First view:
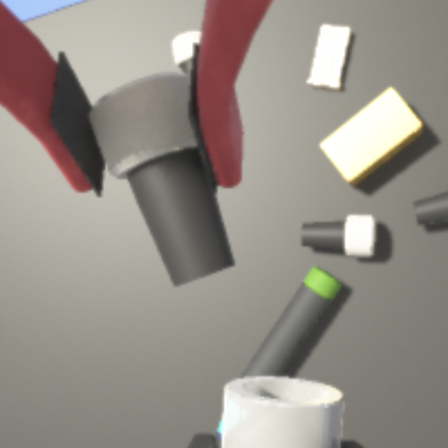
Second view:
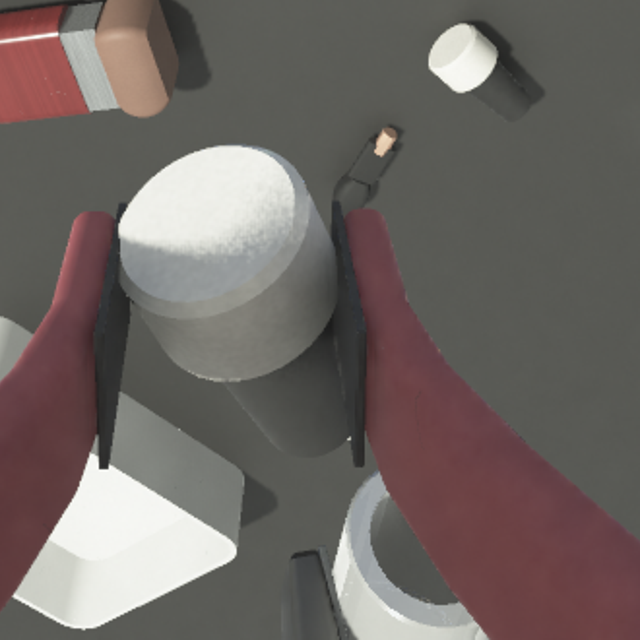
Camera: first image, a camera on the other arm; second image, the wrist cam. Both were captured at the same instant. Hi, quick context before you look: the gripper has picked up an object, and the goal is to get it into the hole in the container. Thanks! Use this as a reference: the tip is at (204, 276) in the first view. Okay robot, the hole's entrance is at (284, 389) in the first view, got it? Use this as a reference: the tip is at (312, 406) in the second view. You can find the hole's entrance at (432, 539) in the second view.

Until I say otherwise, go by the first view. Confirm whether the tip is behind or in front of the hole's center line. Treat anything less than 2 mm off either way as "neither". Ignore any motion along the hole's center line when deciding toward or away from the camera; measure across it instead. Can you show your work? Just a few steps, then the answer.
The first view: tip at (204, 276), hole at (284, 389)
The second view: tip at (312, 406), hole at (432, 539)
Let g be the gap along the axis, d the offset away from the first view's camera, and s the offset to the right in the first view
s ≈ -14.6 mm
In the first view it looks 18.2 mm out along the axis: 0.97 g + 0.23 d + 0.01 s = 18.2
In the second view it looks 6.6 mm out along the axis: 0.48 g + 0.74 d + 0.47 s = 6.6
Solving: g = 17.3 mm, d = 7.0 mm
Answer: behind
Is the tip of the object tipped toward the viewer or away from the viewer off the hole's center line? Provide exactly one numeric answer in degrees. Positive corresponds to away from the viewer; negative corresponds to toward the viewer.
-2
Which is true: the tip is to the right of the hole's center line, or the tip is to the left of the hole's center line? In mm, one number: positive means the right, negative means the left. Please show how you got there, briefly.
Tip at (204, 276), hole at (284, 389)
Gap along the axis ≈ 17.3 mm
Pushed straight in, it lands at (199, 374)
Its miss has a component of 86.0 px to the left
Scale that way ≈ 5.91 px/mm
Offset = 86.0 / 5.91 = 14.6 mm
Answer: -14.6
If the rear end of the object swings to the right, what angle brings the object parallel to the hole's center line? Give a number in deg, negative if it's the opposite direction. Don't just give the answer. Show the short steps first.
Tip at (204, 276)
30 mm back along its center line: (145, 110)
If it were straight, that would be at (215, 97)
The difference has a component of 70.0 px to the left
At about 5.89 px/mm, that's 70.0 / 5.89 = 11.9 mm
Its rear end leans asin(11.9 / 30) = 23° that way, so its tip points to the right
Answer: +23
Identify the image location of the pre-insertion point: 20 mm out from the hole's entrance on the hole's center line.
(293, 267)
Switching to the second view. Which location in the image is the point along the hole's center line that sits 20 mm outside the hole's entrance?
(466, 444)
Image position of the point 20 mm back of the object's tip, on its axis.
(251, 300)
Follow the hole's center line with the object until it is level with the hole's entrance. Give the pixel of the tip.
(295, 489)
